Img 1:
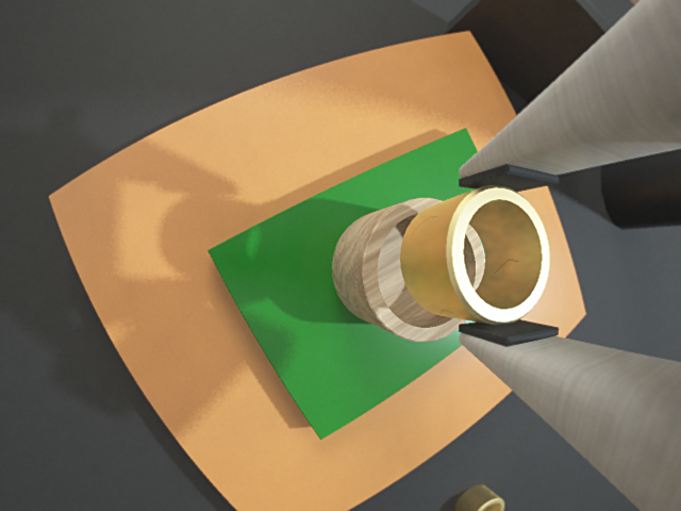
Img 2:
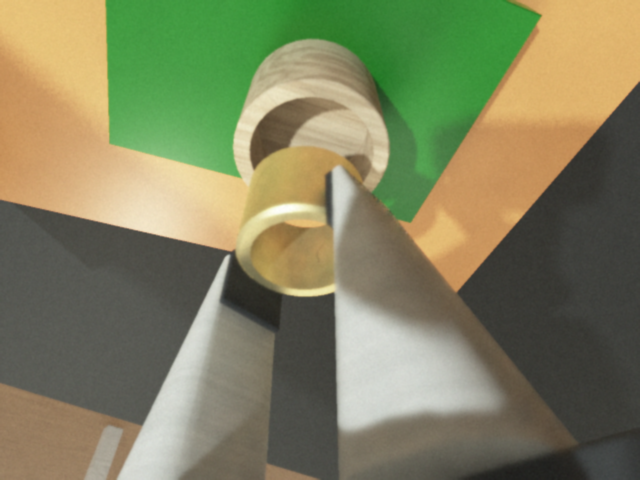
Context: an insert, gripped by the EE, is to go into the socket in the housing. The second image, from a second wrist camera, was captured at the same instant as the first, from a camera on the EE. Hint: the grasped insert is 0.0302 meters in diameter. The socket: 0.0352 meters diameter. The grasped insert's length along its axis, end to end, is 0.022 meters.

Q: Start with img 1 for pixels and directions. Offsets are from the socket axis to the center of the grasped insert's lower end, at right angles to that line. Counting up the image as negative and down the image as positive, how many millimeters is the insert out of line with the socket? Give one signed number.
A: -3 mm

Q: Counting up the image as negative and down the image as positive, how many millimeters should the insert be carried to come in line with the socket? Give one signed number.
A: +3 mm

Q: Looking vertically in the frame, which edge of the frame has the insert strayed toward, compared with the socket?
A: The top edge

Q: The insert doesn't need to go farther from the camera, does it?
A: Yes, it does.

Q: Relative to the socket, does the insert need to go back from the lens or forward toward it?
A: Back from the lens, 2 mm.

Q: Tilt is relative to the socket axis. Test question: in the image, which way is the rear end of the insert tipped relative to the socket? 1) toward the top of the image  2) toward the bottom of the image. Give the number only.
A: 1

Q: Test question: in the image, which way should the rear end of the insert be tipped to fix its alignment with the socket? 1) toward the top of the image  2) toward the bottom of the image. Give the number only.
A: 2

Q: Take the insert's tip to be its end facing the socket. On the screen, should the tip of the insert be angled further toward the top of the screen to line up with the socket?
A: Yes
